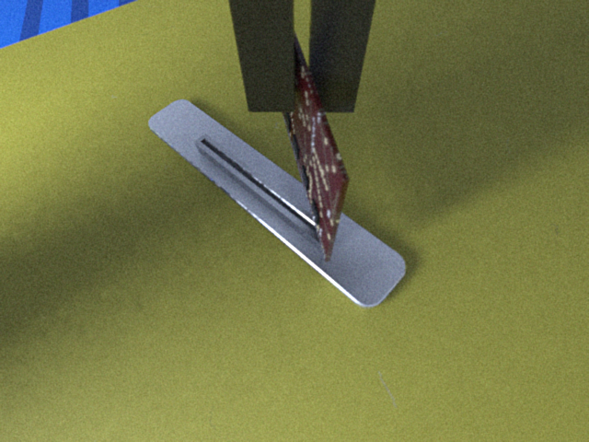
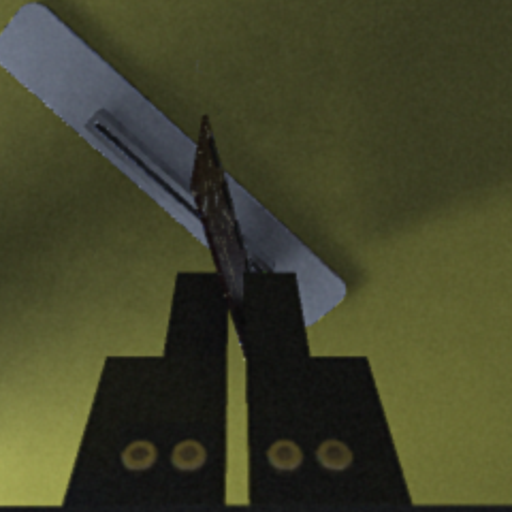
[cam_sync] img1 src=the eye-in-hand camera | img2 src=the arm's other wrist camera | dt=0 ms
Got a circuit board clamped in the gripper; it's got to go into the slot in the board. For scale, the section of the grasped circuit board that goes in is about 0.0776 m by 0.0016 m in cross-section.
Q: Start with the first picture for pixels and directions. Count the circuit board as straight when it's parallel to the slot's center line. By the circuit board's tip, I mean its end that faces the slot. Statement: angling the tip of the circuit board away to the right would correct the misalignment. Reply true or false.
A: true
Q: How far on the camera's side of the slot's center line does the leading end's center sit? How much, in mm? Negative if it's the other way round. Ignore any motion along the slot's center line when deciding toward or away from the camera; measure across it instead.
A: 7.7
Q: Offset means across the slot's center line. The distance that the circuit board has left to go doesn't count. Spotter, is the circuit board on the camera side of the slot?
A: Yes
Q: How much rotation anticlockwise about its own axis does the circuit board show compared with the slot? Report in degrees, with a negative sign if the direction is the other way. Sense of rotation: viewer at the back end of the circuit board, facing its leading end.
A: -32
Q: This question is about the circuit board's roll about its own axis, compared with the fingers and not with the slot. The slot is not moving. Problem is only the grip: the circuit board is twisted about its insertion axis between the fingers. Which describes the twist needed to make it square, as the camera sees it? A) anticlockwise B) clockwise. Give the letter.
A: B
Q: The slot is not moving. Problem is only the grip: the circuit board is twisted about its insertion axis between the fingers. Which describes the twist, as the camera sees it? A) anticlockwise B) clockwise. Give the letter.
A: A
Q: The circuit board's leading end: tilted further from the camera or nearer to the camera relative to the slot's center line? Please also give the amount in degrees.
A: Further, 5°
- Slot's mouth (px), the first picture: (257, 182)
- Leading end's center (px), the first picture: (301, 172)
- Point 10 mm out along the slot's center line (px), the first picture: (252, 168)
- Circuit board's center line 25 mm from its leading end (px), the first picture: (301, 130)
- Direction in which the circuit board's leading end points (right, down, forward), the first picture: [0.00, 0.44, 0.90]
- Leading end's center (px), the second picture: (236, 223)
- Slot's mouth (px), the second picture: (181, 201)
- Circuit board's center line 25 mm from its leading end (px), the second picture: (237, 264)
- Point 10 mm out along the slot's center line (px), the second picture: (176, 212)
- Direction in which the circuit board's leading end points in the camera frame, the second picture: [0.00, -0.39, 0.92]
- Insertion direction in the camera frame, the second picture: [0.09, -0.32, 0.94]
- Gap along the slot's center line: 10.0 mm
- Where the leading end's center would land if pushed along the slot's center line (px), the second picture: (239, 212)
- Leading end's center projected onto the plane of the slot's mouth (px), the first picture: (303, 186)
